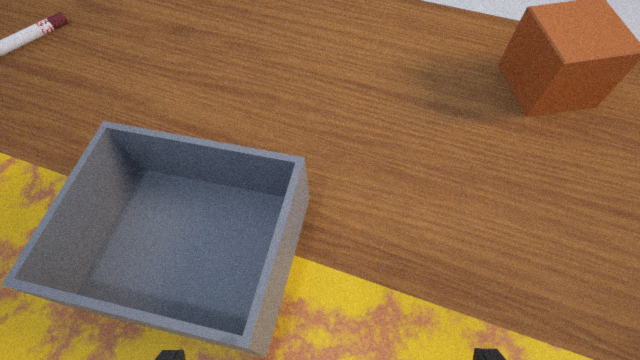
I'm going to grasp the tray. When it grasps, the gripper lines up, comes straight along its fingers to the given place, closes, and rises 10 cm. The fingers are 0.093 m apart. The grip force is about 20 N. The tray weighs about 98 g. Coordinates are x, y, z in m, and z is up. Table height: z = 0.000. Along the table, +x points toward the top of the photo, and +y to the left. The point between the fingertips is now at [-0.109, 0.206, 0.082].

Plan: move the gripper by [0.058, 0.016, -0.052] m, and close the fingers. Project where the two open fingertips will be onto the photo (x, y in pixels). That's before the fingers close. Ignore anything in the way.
[207, 242] and [386, 240]

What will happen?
It's held firmly, and lifts cleanly.

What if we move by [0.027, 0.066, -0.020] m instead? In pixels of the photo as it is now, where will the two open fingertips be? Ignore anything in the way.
[53, 291] and [279, 289]

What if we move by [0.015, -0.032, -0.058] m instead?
[299, 333] and [496, 331]

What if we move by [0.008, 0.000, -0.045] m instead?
[223, 346] and [435, 345]

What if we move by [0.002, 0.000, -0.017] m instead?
[202, 354] and [455, 353]
